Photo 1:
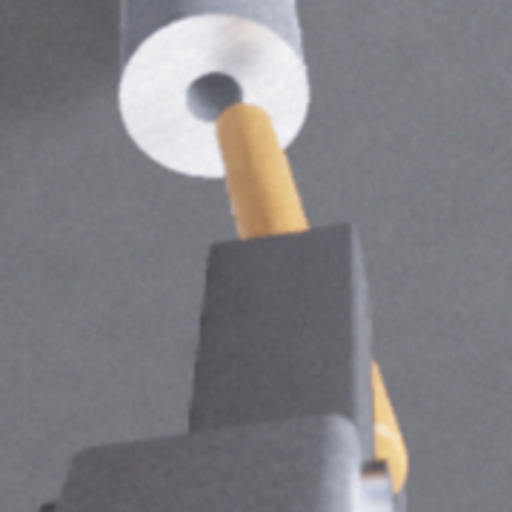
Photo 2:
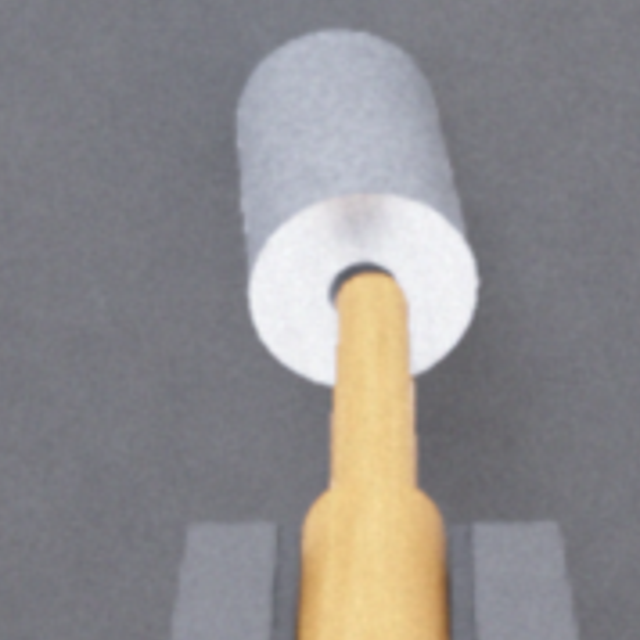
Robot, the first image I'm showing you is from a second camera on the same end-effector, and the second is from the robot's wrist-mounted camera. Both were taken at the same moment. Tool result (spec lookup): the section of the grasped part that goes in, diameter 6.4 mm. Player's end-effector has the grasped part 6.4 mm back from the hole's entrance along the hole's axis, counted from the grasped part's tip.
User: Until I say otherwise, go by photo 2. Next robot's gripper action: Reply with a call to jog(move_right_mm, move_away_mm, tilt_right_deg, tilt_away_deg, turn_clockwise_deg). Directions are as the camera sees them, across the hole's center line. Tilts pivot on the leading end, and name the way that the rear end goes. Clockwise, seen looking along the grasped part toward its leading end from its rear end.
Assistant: jog(-0.7, 2.8, 4, 6, 0)

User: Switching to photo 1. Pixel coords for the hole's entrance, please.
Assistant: (214, 97)

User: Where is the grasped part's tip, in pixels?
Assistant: (243, 126)

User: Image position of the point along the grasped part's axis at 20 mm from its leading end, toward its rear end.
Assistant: (269, 217)

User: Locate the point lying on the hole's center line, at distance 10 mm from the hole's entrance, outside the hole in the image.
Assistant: (217, 147)

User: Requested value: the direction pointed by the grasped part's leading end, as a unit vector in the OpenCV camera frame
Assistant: [-0.12, -0.47, 0.88]

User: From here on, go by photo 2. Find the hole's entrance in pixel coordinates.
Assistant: (363, 292)

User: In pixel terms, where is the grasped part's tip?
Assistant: (373, 302)

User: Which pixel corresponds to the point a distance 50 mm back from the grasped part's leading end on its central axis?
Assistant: (374, 627)

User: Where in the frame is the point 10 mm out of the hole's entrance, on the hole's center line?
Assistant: (373, 352)

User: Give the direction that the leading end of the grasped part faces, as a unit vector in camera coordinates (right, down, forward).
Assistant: [0.00, -0.47, 0.88]

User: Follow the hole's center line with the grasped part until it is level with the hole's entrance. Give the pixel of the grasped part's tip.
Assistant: (366, 265)

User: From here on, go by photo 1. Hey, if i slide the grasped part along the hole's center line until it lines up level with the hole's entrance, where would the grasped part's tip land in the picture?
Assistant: (240, 95)

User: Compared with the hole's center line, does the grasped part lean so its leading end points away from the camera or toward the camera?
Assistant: away

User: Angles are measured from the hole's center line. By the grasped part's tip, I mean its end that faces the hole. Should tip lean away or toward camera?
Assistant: toward
